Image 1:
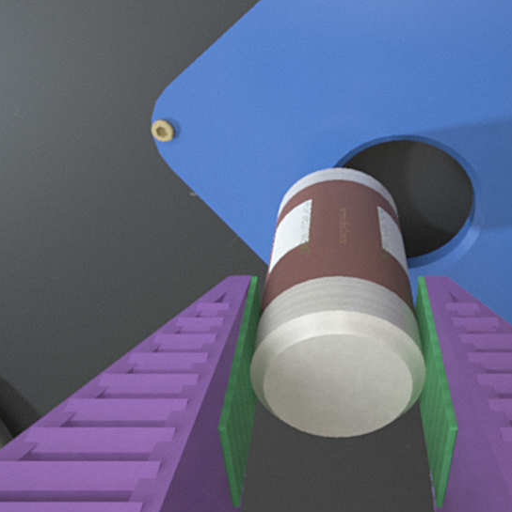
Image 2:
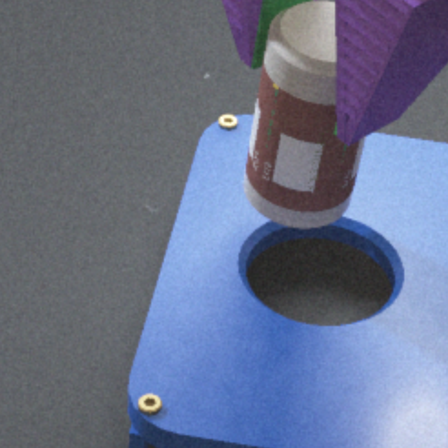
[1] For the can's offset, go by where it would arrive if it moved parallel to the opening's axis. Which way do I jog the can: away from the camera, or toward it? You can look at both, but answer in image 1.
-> away

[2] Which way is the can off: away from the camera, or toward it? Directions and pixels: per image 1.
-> toward

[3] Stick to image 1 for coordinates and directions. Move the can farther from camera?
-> Yes

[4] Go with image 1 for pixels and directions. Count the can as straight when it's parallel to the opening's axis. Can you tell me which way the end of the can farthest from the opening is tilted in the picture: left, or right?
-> Right

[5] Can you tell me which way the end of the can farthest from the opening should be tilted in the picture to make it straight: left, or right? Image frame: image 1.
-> Left

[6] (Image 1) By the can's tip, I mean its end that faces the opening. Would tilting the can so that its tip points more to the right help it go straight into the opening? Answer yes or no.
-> yes

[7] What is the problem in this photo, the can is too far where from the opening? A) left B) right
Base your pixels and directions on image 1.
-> A

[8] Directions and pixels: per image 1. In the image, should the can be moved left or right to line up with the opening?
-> Right
